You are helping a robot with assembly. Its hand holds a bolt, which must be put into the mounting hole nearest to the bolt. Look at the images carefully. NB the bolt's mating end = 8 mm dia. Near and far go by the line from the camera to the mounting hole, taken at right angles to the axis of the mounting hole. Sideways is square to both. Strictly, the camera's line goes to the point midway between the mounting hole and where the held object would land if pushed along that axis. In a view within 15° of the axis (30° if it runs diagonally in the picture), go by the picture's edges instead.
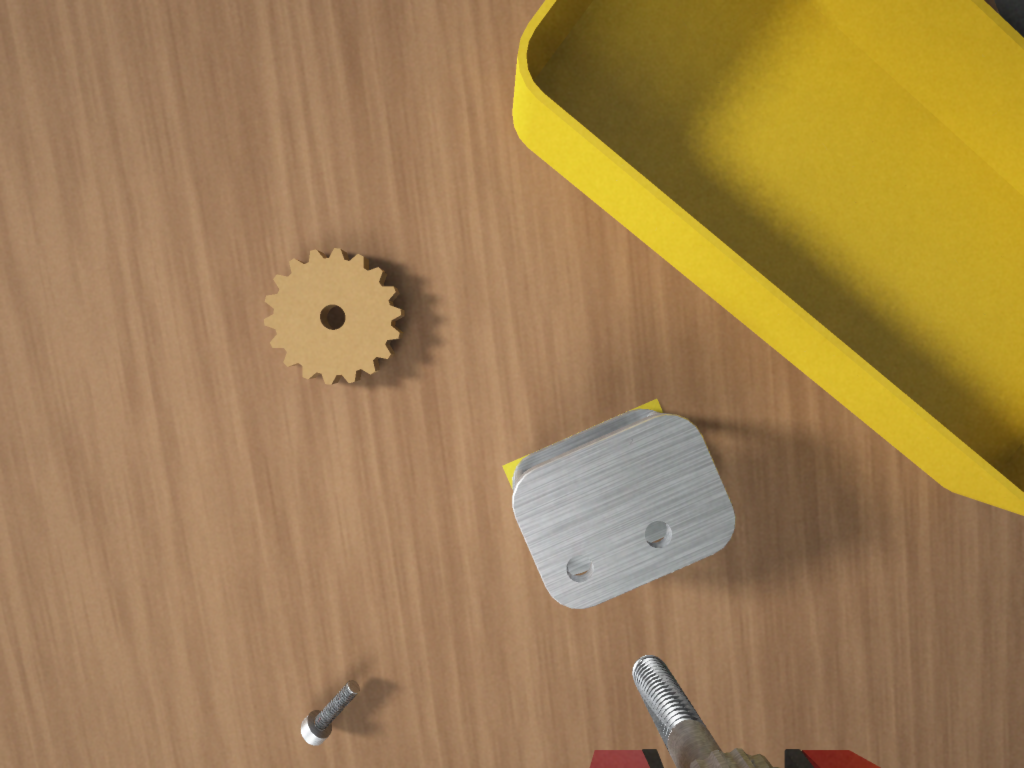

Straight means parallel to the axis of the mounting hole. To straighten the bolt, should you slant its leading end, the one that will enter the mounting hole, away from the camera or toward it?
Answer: toward
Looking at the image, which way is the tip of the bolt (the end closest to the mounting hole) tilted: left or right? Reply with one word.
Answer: left
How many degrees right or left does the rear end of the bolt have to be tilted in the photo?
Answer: 2° left.
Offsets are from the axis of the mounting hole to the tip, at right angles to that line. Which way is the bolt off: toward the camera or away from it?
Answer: Away from the camera, 7 mm.
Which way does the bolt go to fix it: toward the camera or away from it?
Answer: Toward the camera, 7 mm.
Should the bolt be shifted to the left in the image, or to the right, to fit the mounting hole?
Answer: It should be shifted to the left.
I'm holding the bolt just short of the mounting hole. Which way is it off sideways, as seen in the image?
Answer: Right.
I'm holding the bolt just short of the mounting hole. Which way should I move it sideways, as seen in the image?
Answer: Left.
